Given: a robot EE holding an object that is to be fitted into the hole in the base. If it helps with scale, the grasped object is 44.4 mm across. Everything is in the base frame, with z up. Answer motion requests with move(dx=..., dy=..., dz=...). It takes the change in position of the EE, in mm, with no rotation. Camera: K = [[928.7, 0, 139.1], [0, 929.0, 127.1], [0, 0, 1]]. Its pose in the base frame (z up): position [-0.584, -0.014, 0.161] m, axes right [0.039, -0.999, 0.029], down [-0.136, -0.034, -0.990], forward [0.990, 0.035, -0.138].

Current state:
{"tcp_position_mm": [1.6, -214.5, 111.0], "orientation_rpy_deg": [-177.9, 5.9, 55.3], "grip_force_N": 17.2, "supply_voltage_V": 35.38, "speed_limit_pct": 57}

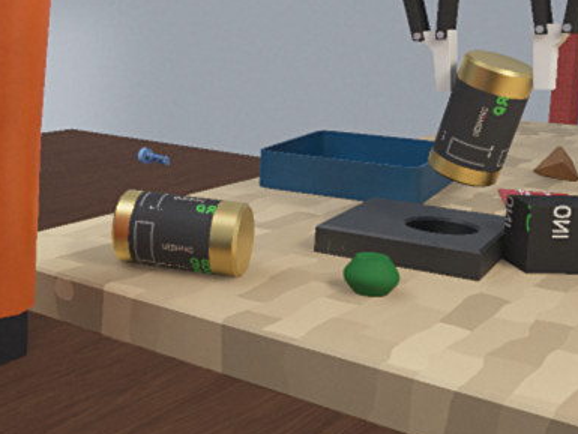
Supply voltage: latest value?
35.38 V
